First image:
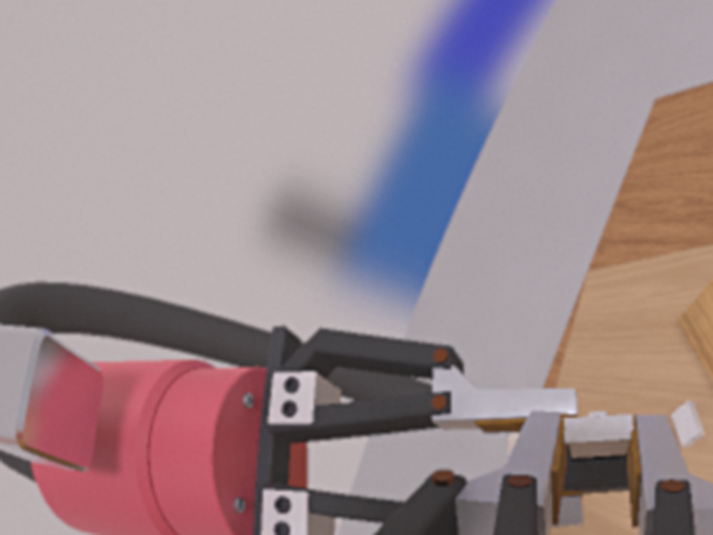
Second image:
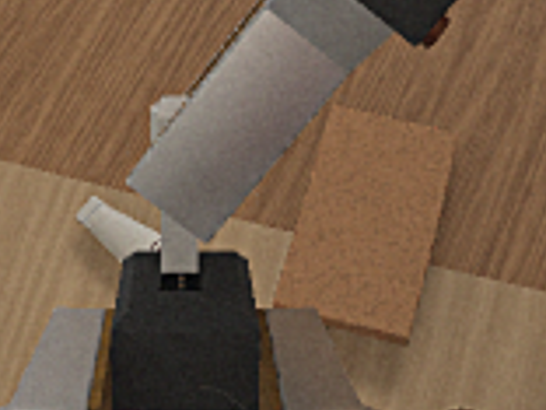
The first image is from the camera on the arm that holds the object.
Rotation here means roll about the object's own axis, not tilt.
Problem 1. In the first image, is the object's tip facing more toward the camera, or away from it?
Away
